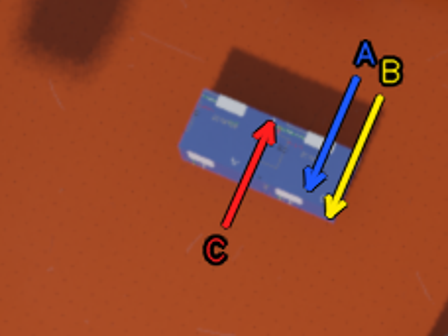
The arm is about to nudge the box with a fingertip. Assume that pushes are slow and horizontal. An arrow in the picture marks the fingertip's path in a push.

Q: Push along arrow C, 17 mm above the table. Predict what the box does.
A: It slides, and turns clockwise by about 45° (seen from above).
